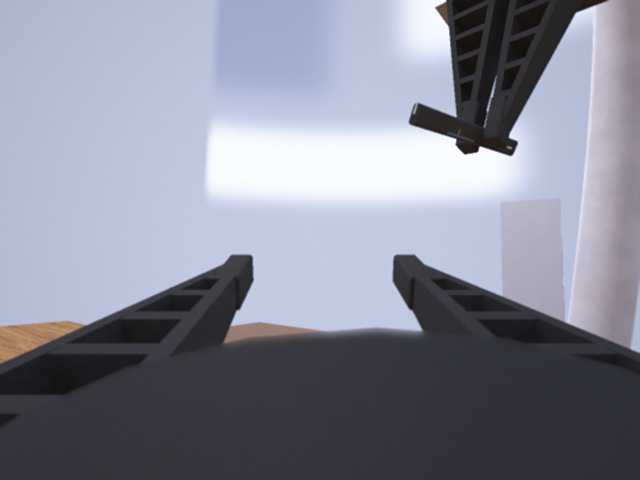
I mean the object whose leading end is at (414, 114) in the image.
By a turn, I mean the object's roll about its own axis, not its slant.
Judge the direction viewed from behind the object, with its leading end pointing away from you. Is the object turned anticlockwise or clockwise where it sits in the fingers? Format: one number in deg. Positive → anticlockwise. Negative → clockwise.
22

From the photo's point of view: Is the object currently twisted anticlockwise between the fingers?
no
